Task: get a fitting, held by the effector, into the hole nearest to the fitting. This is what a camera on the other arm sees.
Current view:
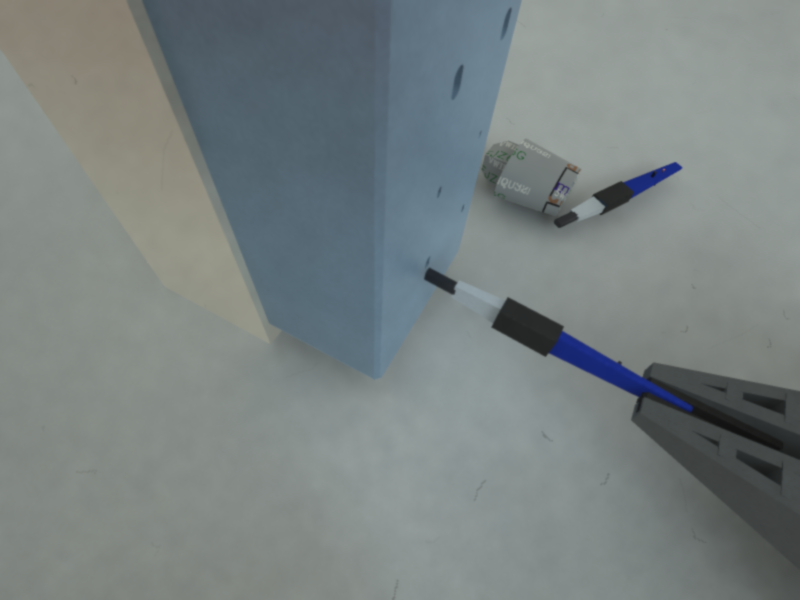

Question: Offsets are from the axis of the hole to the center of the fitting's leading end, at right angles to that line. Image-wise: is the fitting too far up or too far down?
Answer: Too far down
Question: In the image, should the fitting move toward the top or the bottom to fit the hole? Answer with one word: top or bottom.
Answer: top
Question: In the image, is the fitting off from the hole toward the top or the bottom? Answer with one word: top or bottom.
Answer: bottom
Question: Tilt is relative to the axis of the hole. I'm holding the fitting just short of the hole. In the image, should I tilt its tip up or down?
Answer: Down
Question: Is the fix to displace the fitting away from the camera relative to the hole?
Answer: Yes
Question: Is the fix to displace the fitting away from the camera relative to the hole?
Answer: Yes
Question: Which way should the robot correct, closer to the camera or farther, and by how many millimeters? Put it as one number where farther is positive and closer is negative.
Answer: +2.2 mm
